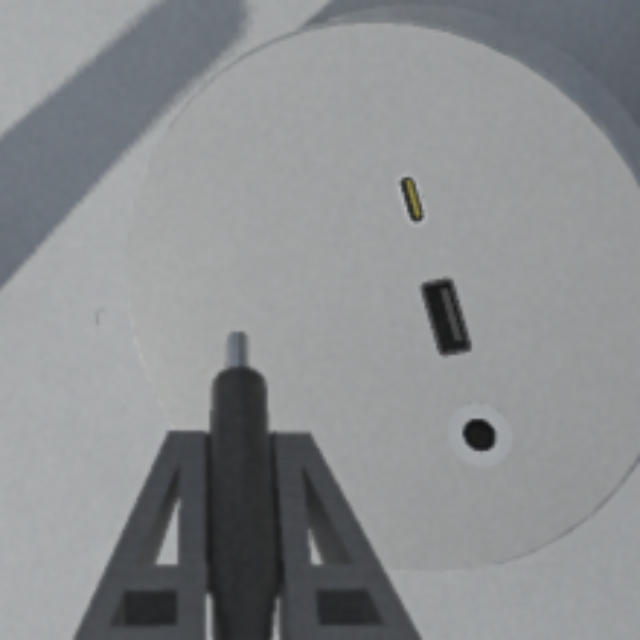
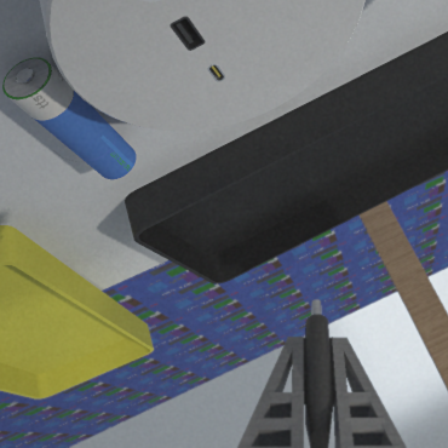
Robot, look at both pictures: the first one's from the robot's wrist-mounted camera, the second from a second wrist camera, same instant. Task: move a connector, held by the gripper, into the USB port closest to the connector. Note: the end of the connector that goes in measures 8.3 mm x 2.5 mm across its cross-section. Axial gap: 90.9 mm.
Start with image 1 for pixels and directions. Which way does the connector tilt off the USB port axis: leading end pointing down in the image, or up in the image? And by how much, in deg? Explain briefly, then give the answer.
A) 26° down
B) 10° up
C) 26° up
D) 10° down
Leading end at (236, 355)
30 mm back along its center line: (243, 595)
If it were straight, that would be at (123, 465)
The difference has a component of 137.9 px down in the image
At about 10.34 px/mm, that's 137.9 / 10.34 = 13.3 mm
Its rear end leans asin(13.3 / 30) = 26° that way, so its leading end points up in the image
=> C

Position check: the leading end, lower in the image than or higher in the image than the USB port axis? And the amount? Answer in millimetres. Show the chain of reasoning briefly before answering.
Leading end at (236, 355), USB port at (412, 199)
Gap along the axis ≈ 90.9 mm
Pushed straight in, it lands at (409, 186)
Its miss has a component of 12.4 px up in the image
Scale that way ≈ 5.43 px/mm
Offset = 12.4 / 5.43 = 2.3 mm
=> higher, 2.3 mm

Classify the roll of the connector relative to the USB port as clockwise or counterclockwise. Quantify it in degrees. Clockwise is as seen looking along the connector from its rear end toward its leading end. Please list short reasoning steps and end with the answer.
Across its leading end, its midline runs from (225, 355) to (247, 355)
Matched to the USB port, that would run from (226, 358) to (246, 352)
So it's rolled about 24° clockwise
=> clockwise, 24°

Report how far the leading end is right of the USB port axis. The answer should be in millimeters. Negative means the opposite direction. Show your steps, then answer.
Leading end at (236, 355), USB port at (412, 199)
Gap along the axis ≈ 90.9 mm
Pushed straight in, it lands at (409, 186)
Its miss has a component of 3.3 px left
Scale that way ≈ 5.43 px/mm
Offset = 3.3 / 5.43 = 0.6 mm
=> -0.6

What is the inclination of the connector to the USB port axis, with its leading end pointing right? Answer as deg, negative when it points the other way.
-19
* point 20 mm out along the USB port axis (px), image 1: (386, 226)
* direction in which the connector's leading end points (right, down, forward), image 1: [-0.04, -0.51, 0.86]
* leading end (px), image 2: (315, 309)
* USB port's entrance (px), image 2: (216, 73)
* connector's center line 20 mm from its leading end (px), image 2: (317, 371)
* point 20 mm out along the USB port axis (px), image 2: (234, 114)
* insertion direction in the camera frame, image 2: [-0.39, -0.78, 0.49]
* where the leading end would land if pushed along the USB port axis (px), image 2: (219, 76)

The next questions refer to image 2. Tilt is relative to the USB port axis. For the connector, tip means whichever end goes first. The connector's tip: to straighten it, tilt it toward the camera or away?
Toward, by 30°.

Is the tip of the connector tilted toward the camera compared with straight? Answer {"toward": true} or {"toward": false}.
{"toward": false}
